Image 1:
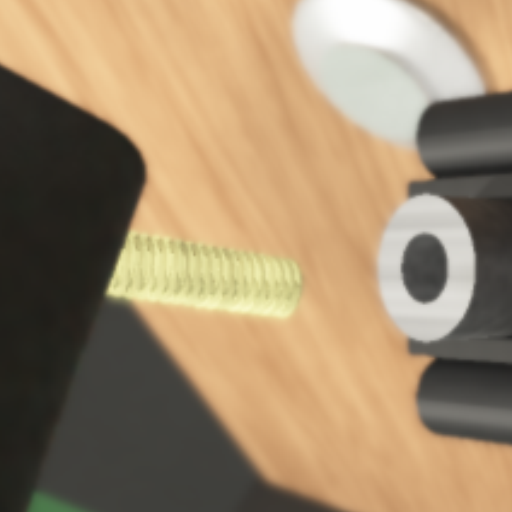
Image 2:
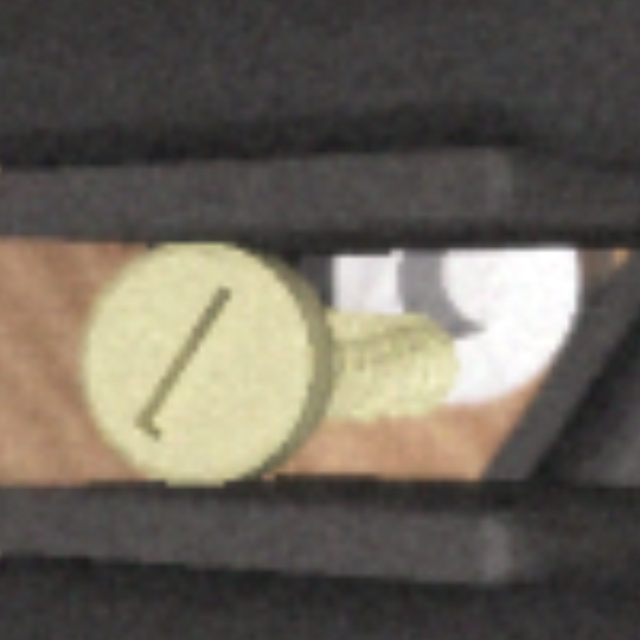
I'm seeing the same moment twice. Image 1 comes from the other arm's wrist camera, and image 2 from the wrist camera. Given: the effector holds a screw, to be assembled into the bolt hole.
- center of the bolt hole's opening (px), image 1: (424, 268)
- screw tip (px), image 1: (287, 288)
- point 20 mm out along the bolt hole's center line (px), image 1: (154, 268)
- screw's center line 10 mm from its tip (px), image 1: (141, 266)
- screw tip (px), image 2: (412, 365)
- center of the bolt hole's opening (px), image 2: (454, 280)
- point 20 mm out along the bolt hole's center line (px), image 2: (381, 294)
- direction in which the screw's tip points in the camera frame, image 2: [0.30, 0.00, 0.95]
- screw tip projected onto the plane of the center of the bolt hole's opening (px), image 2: (443, 353)
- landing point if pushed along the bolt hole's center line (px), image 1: (398, 286)

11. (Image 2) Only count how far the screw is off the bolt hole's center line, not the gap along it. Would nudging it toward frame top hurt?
No

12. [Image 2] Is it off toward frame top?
No

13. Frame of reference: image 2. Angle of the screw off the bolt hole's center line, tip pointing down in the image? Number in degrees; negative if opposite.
3

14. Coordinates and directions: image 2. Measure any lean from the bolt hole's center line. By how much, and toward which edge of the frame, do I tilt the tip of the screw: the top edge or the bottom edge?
3° toward the top edge

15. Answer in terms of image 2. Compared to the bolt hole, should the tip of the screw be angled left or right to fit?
Left.

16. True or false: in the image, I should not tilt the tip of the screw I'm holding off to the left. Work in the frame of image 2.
False

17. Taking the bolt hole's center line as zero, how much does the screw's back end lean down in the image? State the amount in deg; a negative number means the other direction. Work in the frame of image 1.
-8

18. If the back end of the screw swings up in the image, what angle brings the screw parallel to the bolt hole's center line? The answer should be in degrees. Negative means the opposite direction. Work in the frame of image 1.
-8
